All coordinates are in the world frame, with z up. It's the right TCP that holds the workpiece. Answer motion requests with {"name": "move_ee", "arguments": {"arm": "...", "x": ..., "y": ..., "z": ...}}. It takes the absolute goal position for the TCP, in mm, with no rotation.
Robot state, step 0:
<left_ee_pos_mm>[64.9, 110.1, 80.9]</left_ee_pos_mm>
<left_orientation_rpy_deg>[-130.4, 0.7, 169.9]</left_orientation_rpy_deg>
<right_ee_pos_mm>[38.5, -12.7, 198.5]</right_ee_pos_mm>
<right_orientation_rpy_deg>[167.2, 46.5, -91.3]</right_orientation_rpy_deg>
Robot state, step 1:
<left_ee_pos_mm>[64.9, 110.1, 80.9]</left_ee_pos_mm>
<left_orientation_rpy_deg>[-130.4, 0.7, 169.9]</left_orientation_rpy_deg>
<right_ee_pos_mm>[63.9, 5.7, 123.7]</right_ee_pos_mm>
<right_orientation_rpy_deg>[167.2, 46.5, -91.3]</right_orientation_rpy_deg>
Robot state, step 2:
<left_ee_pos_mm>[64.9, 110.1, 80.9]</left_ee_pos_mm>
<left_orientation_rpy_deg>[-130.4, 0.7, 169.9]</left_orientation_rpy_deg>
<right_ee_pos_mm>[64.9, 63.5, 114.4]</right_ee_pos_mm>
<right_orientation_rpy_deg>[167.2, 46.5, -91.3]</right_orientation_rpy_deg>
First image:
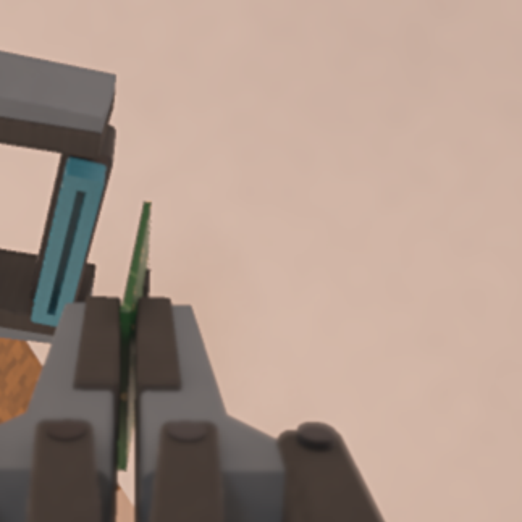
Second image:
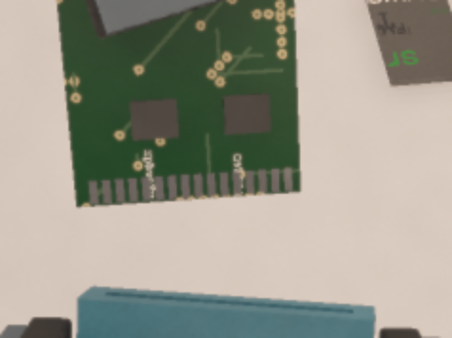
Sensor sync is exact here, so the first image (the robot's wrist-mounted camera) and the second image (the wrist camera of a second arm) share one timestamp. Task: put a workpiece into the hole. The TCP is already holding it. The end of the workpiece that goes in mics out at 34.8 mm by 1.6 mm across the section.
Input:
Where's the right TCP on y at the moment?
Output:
63.5
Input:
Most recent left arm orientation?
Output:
[-130.4, 0.7, 169.9]
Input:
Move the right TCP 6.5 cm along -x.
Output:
{"name": "move_ee", "arguments": {"arm": "right", "x": -0.1, "y": 63.5, "z": 114.4}}
